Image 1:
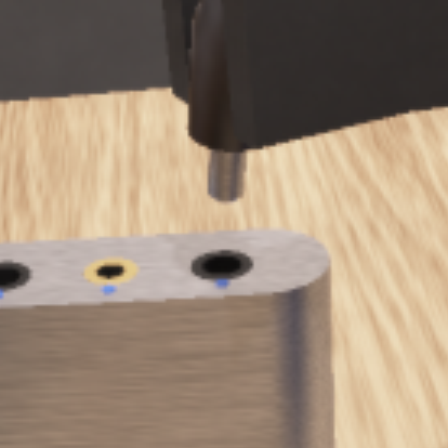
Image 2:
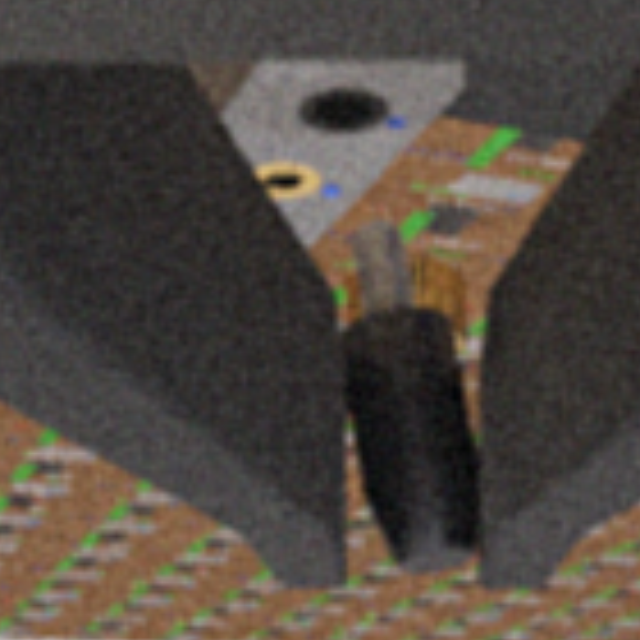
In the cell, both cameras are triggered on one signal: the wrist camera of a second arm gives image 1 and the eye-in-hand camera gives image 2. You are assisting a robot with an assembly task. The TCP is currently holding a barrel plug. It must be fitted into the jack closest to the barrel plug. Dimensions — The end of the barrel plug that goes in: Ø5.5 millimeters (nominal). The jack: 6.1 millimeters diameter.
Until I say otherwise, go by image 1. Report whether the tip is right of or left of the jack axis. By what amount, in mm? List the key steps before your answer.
Tip at [225, 196], jack at [221, 265]
Gap along the axis ≈ 12.9 mm
Pushed straight in, it lands at [230, 273]
Its miss has a component of 8.1 px right
Scale that way ≈ 6.63 px/mm
Offset = 8.1 / 6.63 = 1.2 mm
Answer: right, 1.2 mm

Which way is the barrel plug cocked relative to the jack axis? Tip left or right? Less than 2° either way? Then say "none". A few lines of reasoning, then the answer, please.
Tip at [225, 196]
10 mm back along its center line: [228, 137]
If it were straight, that would be at [221, 133]
The difference has a component of 7.1 px right
At about 6.95 px/mm, that's 7.1 / 6.95 = 1.0 mm
Its tail end leans asin(1.0 / 10) = 6° that way, so its tip points left
Answer: left

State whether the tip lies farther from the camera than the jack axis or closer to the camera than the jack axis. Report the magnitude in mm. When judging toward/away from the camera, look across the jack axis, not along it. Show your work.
Image 1: tip at [225, 196], jack at [221, 265]
Image 2: tip at [375, 231], jack at [344, 111]
Let g be the gap along the axis, d the offset away from image 1's camera, and s the offset to the right in image 1
s ≈ 1.2 mm
In image 1 it looks 10.1 mm out along the axis: 0.88 g + 0.48 d = 10.1
In image 2 it looks 2.8 mm across the axis (right is positive): -0.92 d + 0.4 s = 2.8
Solving: g = 12.9 mm, d = -2.5 mm
Answer: closer, 2.5 mm

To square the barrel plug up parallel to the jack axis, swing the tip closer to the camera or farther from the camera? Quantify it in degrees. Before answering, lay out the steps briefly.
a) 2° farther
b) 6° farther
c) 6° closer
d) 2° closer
If it were straight, the barrel plug would be seen about 64° from end-on
It's seen about 58° from end-on
Its tail end leans 64 - 58 = 6° closer to the camera, so its tip points farther from the camera
Answer: c
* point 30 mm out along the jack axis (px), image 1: [209, 82]
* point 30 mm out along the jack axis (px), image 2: [354, 396]
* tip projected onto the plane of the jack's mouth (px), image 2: [371, 109]
